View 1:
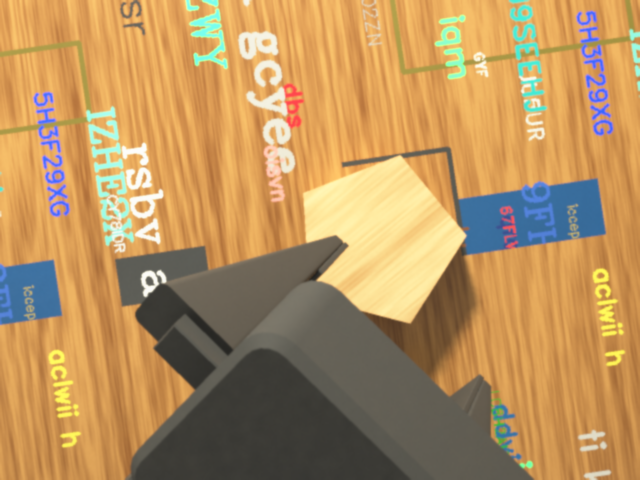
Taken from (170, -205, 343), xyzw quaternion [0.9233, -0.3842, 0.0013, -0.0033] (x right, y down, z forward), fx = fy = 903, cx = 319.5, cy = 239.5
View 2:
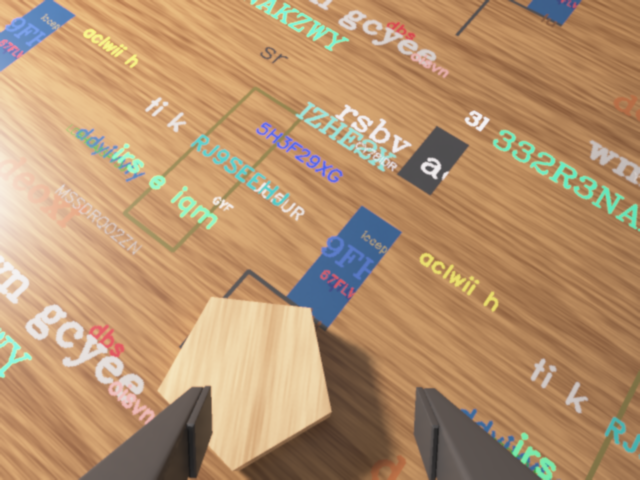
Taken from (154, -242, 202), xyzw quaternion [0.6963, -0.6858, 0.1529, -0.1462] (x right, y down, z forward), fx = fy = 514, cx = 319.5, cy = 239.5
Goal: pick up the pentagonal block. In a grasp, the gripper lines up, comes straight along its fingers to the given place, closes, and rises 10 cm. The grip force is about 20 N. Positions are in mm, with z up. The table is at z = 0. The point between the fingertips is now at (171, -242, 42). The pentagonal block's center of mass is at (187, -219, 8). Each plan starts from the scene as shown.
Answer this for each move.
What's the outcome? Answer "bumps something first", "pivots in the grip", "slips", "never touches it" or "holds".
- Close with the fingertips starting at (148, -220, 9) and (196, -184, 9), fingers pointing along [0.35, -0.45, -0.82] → holds
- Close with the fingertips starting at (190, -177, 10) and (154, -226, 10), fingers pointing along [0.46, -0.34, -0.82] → holds
